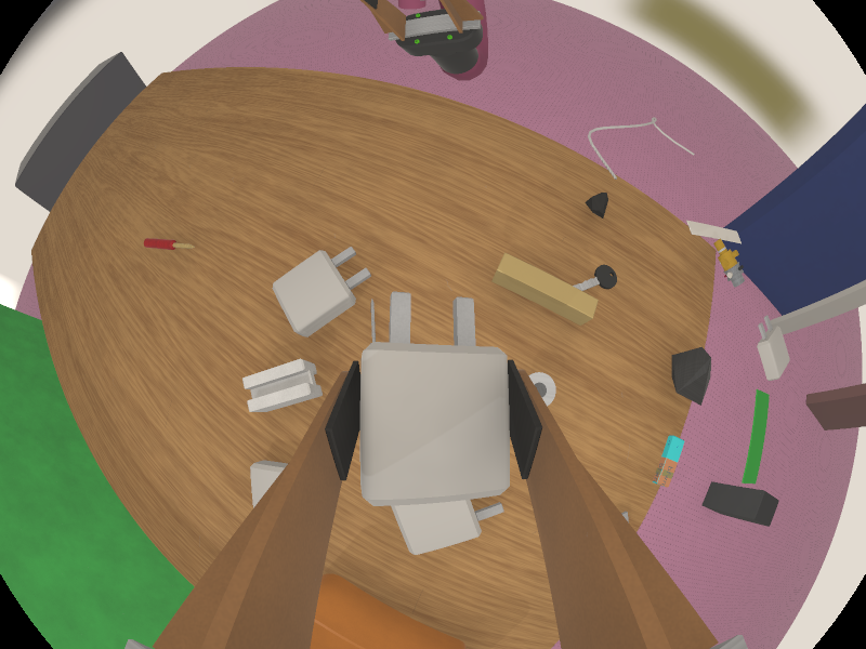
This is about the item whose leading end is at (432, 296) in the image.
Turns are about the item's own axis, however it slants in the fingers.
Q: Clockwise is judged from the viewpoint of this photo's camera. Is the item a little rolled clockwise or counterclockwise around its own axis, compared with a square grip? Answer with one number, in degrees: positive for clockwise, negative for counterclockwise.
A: 15
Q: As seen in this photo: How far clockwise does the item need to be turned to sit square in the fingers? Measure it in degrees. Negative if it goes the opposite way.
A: -15
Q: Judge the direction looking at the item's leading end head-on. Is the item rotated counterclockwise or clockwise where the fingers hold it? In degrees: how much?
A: Counterclockwise, 15°
